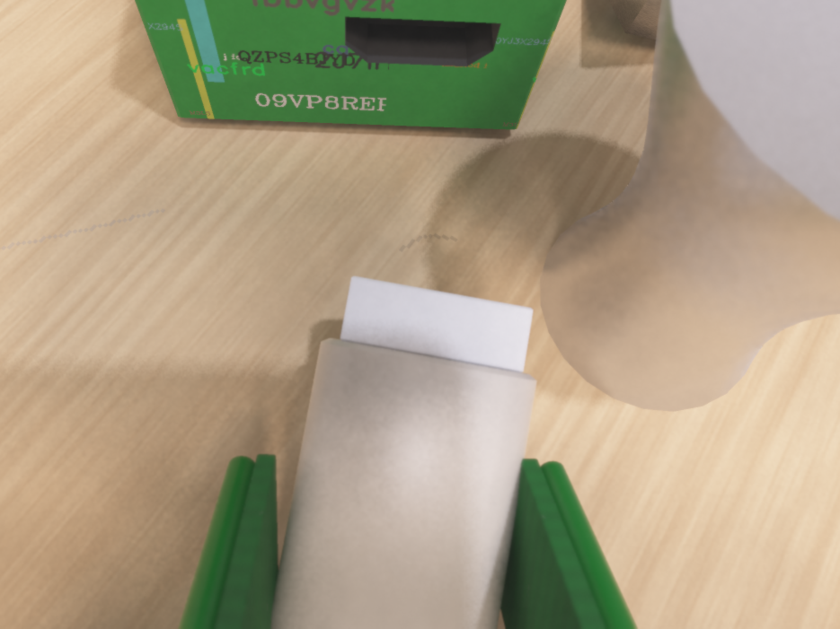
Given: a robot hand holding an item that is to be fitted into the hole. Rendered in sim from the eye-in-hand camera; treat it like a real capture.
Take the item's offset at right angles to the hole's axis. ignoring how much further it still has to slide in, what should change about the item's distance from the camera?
make it closer
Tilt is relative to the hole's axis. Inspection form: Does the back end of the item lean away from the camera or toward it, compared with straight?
The back end leans 18° away from the camera.
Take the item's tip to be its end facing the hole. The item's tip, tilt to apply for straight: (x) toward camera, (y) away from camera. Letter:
y
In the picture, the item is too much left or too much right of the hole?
Too much right
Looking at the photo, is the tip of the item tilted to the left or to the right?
To the right.
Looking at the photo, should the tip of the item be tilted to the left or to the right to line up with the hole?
To the left.
